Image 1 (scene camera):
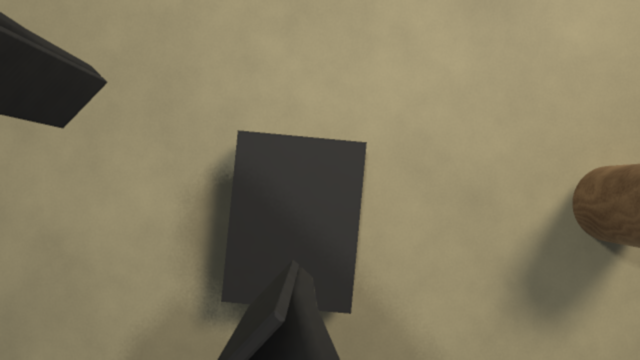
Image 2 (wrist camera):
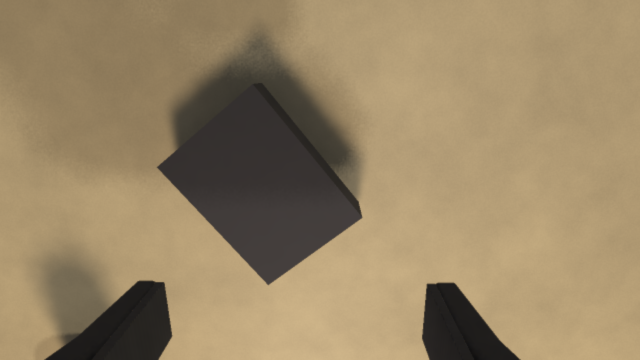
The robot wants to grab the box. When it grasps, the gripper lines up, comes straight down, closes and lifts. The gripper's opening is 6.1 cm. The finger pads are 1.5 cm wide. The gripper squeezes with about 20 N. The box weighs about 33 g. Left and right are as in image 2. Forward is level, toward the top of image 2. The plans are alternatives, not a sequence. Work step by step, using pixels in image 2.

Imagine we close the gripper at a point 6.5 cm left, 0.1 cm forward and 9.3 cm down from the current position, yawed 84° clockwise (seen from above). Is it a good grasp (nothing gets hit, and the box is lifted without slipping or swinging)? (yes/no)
Open fingertips: (165, 124) and (193, 242)
Their height above the table: 2.9 cm
Way in: clear.
Between the pads: nothing. They close 0.5 cm short of it.
Answer: no

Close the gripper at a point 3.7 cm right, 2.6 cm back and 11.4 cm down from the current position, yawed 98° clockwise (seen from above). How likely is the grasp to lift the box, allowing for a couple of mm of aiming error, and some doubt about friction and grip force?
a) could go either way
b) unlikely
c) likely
Open fingertips: (370, 270) and (389, 171)
Their height above the table: 0.8 cm
Way in: clear.
Between the pads: nothing. They close 0.5 cm to the side of it.
Answer: b
